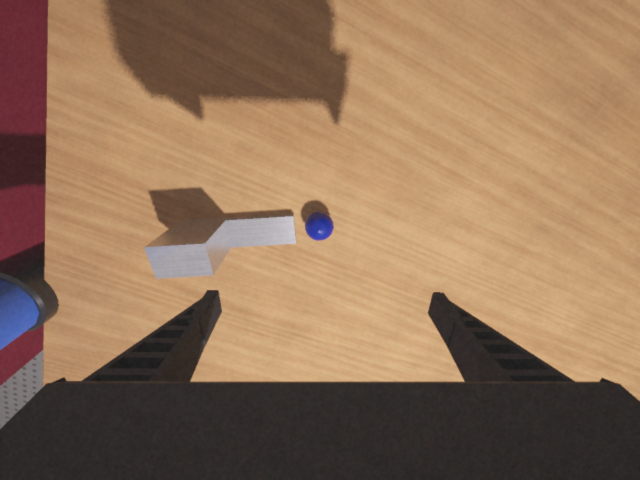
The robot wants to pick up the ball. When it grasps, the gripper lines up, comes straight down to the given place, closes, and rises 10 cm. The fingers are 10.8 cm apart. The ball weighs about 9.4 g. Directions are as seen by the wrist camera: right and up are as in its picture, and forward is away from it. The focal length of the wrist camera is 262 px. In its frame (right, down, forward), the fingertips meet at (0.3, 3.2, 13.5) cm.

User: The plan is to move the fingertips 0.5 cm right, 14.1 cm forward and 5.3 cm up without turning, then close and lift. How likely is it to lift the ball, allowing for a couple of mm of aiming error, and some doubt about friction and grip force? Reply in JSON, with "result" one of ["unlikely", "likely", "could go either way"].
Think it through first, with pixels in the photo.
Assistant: Open fingertips: (276, 219) and (378, 221)
Their height above the table: 1.7 cm
Way in: clear.
The fingers overlap it by 1.3 cm from their tips.
Width at the pads: 2.9 cm
Once gripped, the pads press on it about 10° from head-on.
Weight: about 9.4 g
Center of mass: (319, 226), 0.7 cm horizontally from the middle of where it's gripped
The pads can hold that.
Answer: {"result": "likely"}

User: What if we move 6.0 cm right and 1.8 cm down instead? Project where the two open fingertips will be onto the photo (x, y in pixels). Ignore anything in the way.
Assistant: (337, 336) and (543, 337)

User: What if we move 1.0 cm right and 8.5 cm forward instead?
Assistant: (271, 277) and (398, 278)
